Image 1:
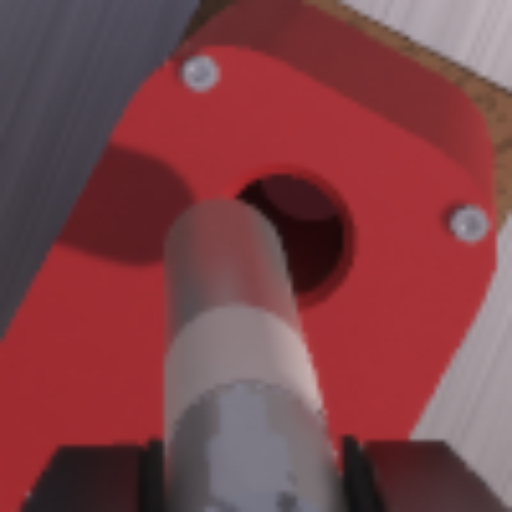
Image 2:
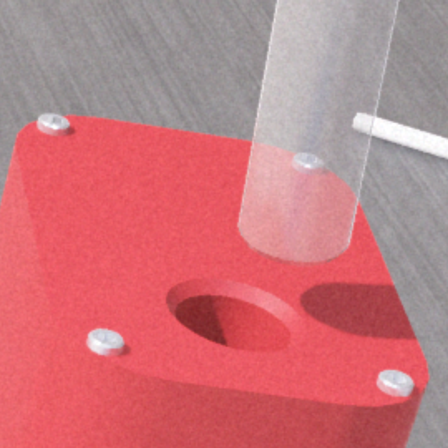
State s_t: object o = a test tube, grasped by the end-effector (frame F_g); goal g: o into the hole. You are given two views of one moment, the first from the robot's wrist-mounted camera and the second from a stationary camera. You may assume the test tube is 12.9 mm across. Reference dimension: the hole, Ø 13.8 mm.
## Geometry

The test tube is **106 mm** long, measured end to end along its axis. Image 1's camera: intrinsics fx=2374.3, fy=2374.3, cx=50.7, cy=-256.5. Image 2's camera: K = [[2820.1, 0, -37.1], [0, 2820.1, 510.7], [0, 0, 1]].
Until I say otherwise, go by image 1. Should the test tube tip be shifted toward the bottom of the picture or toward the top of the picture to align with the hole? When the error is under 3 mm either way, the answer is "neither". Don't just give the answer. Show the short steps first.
Leading end at [222, 255], hole at [281, 238]
Gap along the axis ≈ 9.1 mm
Pushed straight in, it lands at [230, 239]
Its miss has a component of 3.0 px toward the bottom of the picture
Scale that way ≈ 8.93 px/mm
Offset = 3.0 / 8.93 = 0.3 mm
Answer: neither

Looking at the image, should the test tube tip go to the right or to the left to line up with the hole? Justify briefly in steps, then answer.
Leading end at [222, 255], hole at [281, 238]
Gap along the axis ≈ 9.1 mm
Pushed straight in, it lands at [230, 239]
Its miss has a component of 50.7 px to the left
Scale that way ≈ 8.91 px/mm
Offset = 50.7 / 8.91 = 5.7 mm
Answer: Right

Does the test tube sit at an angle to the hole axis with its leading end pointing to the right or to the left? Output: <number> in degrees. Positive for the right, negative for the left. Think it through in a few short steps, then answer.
Leading end at [222, 255]
50 mm back along its center line: [237, 372]
If it were straight, that would be at [161, 370]
The difference has a component of 74.8 px to the right
At about 11.35 px/mm, that's 74.8 / 11.35 = 6.6 mm
Its tail end leans asin(6.6 / 50) = 8° that way, so its leading end points to the left
Answer: -8
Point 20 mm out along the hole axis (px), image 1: [265, 275]
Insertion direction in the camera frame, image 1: [0.18, 0.01, 0.98]
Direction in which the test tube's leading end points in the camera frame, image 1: [0.05, 0.01, 1.00]
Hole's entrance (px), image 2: [236, 314]
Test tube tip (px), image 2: [292, 239]
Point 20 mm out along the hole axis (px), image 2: [281, 160]
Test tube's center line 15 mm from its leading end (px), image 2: [314, 124]
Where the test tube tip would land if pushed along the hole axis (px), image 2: [272, 307]
